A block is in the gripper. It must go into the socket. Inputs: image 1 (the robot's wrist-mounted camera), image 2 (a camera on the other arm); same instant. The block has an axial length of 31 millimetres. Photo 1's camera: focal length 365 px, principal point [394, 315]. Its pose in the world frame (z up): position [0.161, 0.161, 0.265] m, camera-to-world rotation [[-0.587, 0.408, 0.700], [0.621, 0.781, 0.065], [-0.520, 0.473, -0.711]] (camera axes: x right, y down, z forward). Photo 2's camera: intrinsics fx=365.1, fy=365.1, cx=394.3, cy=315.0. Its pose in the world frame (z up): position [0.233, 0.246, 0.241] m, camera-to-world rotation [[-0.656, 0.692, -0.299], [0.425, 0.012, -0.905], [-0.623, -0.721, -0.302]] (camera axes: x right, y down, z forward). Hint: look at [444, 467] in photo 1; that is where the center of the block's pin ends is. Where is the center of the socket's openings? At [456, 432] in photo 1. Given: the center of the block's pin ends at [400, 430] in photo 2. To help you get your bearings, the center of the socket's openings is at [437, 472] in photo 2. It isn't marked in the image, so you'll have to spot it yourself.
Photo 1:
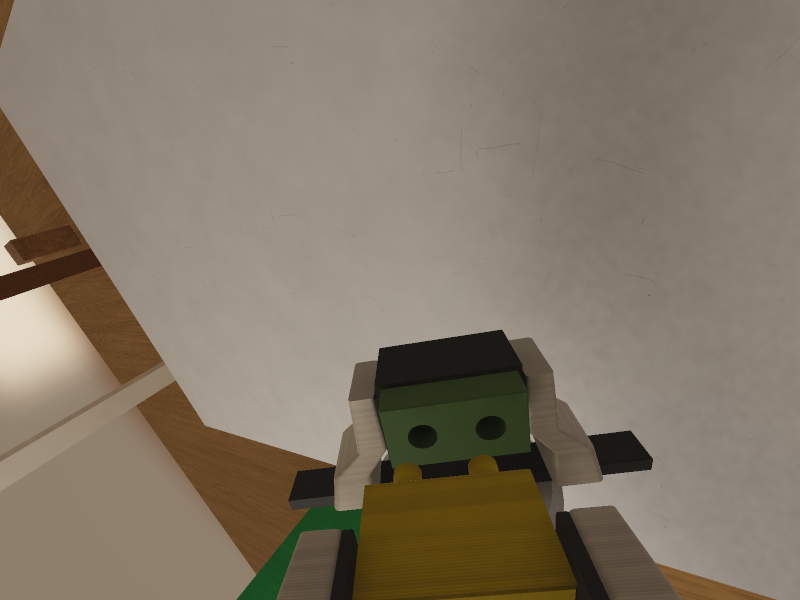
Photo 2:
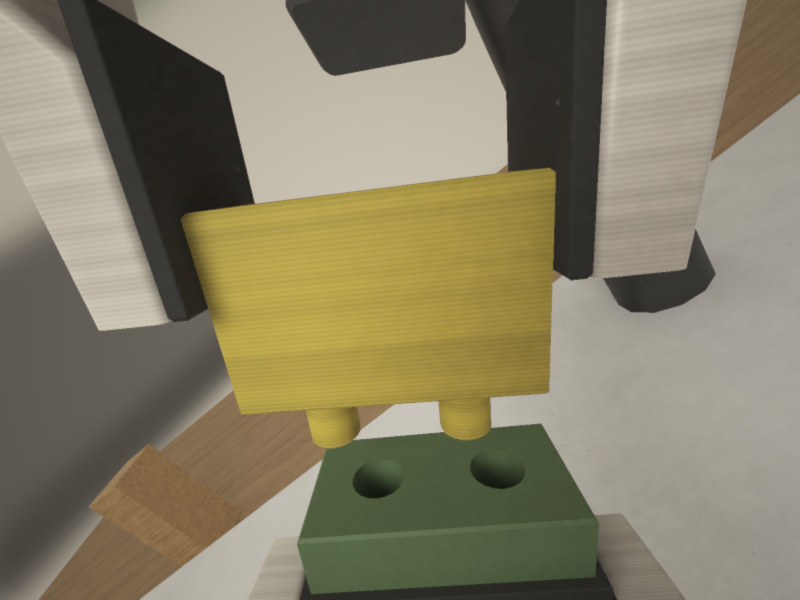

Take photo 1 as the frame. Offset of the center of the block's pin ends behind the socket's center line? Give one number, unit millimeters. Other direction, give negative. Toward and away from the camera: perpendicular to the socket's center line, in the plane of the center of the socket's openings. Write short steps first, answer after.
Photo 1: leading end at [444, 467], socket at [456, 432]
Photo 2: leading end at [400, 430], socket at [437, 472]
Let g be the gap along the axis, d the offset away from photo 1's camera, and s the offset to the right in photo 1
s ≈ -4.2 mm
In photo 1 it looks 7.3 mm out along the axis: 0.66 g + 0.75 d + 0.02 s = 7.3
In photo 2 it looks 5.5 mm out along the axis: 0.74 g - 0.68 d = 5.5
Solving: g = 9.1 mm, d = 1.8 mm
Answer: 1.8

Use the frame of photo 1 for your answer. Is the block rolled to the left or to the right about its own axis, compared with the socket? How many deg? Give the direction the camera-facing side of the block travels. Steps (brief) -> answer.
Across its leading end, its midline runs from [394, 472] to [495, 462]
Matched to the socket, that would run from [394, 473] to [495, 461]
So it's rolled about 2° to the right
Answer: 2° right

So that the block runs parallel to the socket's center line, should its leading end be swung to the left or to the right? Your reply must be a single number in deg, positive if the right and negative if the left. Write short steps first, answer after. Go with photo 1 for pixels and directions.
Leading end at [444, 467]
20 mm back along its center line: [456, 552]
If it were straight, that would be at [455, 551]
The difference has a component of 0.8 px to the right
At about 5.42 px/mm, that's 0.8 / 5.42 = 0.1 mm
Its tail end leans asin(0.1 / 20) = 0° that way
Answer: 0

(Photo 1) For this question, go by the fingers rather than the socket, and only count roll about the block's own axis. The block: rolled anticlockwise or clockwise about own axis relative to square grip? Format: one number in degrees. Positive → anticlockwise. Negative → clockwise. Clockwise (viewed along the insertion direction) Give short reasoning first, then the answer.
Across its leading end, its midline runs from [394, 472] to [495, 462]
Square in the fingers, that would run from [394, 472] to [495, 462]
So it's rolled about 0°
Answer: 0
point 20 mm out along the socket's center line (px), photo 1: [469, 499]
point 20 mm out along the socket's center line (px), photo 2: [423, 349]
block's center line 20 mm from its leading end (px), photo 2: [381, 289]
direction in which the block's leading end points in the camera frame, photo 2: [0.12, 0.93, 0.34]
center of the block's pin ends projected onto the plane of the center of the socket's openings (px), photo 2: [408, 484]
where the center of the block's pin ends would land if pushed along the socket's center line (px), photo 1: [440, 440]

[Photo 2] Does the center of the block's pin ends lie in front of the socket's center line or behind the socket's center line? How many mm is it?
1.6 mm in front

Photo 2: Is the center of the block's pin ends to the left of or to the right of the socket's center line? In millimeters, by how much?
4.3 mm left

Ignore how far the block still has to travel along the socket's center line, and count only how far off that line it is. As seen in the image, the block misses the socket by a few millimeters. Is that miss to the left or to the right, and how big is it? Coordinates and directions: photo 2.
To the left, 4.3 mm
